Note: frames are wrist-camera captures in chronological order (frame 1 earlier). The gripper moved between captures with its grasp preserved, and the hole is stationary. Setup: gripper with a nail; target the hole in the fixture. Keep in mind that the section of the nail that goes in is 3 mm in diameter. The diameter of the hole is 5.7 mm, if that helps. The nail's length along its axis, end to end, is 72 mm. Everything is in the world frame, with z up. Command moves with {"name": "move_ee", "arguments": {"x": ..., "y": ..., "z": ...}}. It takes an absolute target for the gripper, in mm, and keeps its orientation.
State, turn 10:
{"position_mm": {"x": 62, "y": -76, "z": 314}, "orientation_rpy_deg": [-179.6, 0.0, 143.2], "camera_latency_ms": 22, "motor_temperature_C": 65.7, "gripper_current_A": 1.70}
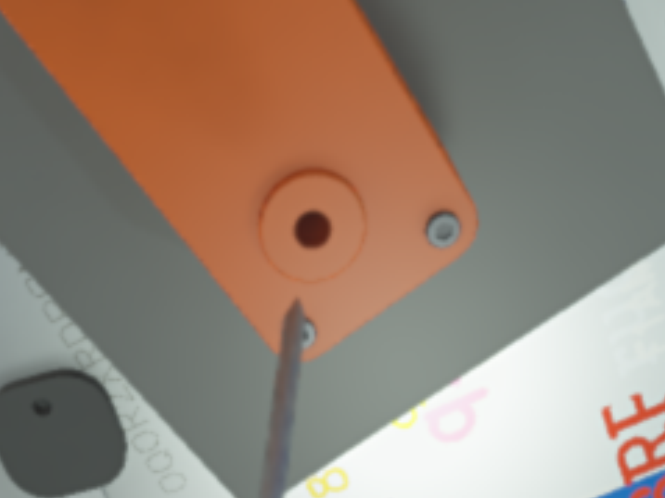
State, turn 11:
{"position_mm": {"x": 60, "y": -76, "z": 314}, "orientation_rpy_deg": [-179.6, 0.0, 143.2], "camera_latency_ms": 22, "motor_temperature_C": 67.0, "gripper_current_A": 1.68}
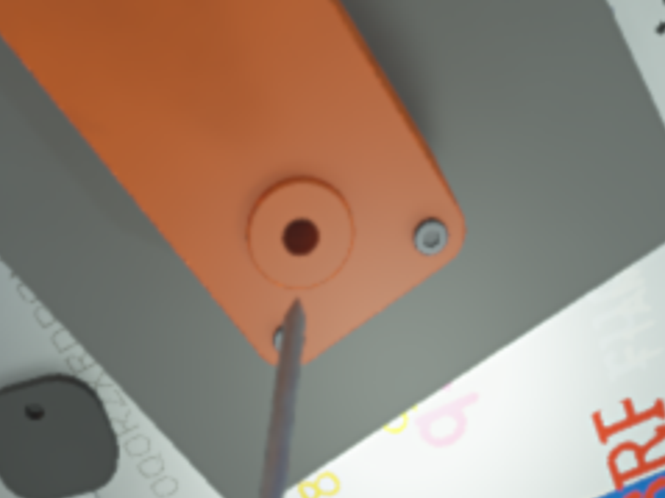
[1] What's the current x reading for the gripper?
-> 60
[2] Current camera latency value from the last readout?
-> 22 ms
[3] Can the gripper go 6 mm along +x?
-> {"name": "move_ee", "arguments": {"x": 66, "y": -76, "z": 314}}
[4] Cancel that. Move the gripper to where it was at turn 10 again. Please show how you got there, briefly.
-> Now at {"x": 60, "y": -76, "z": 314}
Move by {"x": 2, "y": 0, "z": 0}
x: 60 + 2 = 62
y: -76 + 0 = -76
z: 314 + 0 = 314
Final answer: {"name": "move_ee", "arguments": {"x": 62, "y": -76, "z": 314}}
